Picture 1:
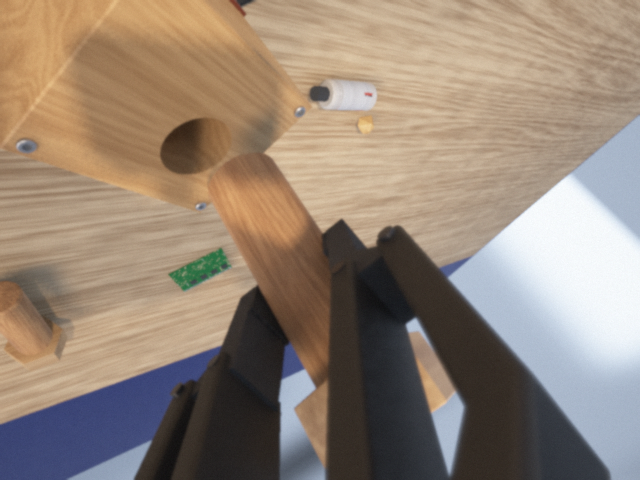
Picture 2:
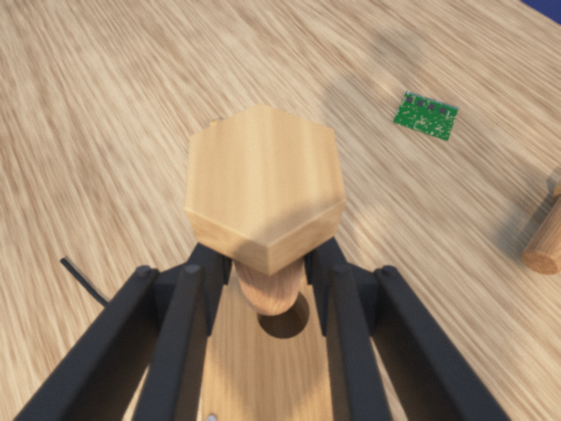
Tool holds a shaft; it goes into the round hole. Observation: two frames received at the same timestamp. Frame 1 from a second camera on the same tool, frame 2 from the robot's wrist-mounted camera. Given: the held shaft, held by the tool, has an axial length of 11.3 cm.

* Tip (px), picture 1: (240, 177)
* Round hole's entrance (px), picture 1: (197, 147)
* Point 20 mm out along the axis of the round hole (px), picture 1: (215, 181)
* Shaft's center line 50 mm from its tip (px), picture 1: (298, 271)
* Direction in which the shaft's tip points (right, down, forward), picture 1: [-0.50, -0.77, 0.39]
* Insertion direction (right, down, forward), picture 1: [-0.49, -0.78, 0.39]
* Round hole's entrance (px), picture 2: (282, 311)
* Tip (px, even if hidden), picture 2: (270, 287)
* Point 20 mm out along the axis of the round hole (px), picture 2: (283, 302)
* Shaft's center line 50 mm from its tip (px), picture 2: (268, 252)
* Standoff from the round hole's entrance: 21 mm
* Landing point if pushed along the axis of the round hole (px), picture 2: (270, 298)
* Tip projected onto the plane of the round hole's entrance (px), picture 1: (220, 143)
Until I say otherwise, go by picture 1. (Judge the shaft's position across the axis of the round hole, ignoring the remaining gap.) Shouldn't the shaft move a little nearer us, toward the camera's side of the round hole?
Yes
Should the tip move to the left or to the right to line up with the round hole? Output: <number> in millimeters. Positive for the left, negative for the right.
10
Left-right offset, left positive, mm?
-10 mm
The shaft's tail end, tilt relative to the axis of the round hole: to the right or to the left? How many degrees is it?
Right, 1°
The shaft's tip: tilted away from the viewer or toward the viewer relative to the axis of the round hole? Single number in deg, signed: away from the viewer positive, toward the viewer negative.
0
